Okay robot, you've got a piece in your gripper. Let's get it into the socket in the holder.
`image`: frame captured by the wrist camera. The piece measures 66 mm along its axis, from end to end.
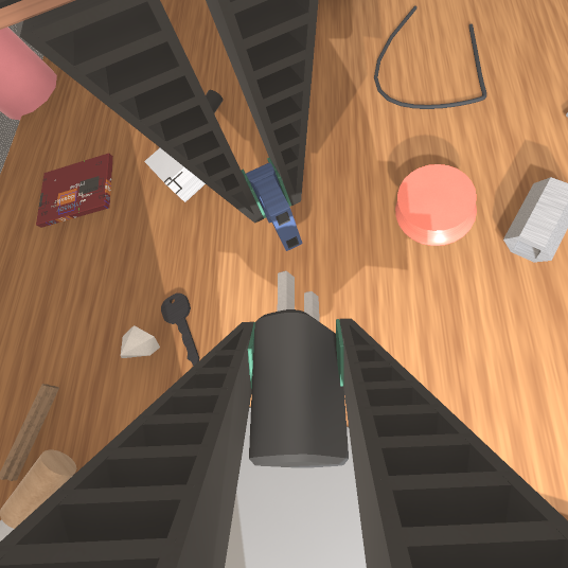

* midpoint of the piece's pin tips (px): (299, 284)
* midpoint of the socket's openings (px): (288, 231)
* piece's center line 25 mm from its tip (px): (300, 343)
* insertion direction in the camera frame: [-0.42, -0.77, 0.48]
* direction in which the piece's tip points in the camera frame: [-0.04, -0.85, 0.53]
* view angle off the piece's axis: 64.6°
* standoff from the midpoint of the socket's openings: 26.1 mm
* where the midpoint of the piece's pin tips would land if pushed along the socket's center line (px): (276, 236)
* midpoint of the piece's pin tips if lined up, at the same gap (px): (312, 278)

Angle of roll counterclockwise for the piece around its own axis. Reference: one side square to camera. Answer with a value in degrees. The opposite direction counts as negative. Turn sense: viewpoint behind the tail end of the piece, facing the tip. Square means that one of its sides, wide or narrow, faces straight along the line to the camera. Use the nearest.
27.8

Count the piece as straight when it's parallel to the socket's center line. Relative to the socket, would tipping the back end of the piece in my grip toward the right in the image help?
Yes

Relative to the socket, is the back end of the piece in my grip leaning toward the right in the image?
No

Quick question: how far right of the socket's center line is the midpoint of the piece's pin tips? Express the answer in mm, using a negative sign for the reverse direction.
-5.9

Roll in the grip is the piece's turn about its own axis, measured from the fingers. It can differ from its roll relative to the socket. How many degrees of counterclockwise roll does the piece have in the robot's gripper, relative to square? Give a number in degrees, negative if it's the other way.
26.2

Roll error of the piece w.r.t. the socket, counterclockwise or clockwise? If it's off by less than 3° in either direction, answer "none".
counterclockwise

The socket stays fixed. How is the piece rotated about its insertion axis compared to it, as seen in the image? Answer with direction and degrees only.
counterclockwise 17.8 degrees
